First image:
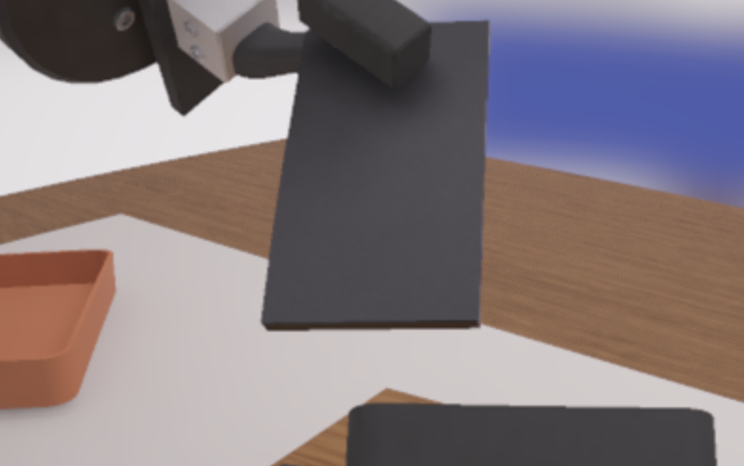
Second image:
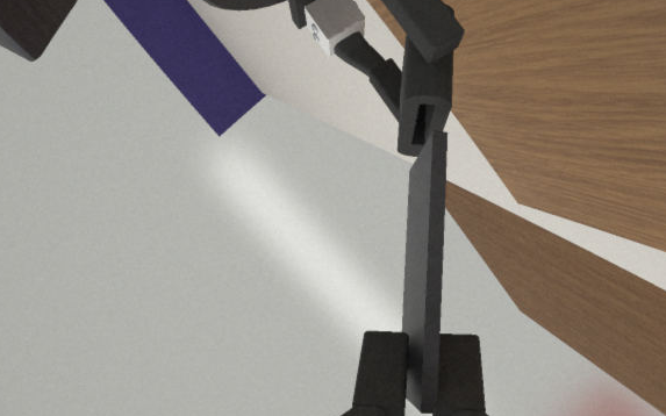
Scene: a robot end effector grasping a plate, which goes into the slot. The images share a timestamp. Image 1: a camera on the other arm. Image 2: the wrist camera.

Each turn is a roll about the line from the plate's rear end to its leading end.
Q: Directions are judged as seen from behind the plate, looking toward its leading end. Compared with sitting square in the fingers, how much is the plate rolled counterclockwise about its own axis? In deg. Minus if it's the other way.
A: -10
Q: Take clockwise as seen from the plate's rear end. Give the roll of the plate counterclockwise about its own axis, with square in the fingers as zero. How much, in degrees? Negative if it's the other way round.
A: -10
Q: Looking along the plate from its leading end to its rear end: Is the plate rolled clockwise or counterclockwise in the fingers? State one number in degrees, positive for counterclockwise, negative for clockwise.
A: 10
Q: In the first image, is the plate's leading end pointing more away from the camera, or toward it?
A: Toward
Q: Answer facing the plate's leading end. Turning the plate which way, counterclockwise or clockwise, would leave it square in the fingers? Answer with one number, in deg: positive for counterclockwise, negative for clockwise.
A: -10
